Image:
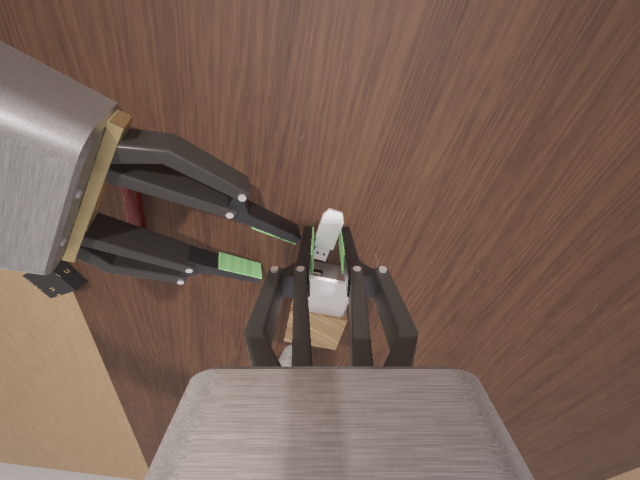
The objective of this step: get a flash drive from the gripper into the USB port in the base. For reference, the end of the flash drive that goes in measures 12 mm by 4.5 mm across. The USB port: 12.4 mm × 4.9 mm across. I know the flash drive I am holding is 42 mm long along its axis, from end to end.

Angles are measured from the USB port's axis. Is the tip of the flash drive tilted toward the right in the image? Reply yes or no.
no
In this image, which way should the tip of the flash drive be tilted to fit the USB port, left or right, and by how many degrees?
Right, 6 degrees
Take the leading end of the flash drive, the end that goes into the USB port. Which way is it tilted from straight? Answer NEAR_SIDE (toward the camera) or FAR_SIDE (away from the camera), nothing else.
NEAR_SIDE
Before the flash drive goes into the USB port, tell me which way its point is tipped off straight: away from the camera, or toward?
Toward
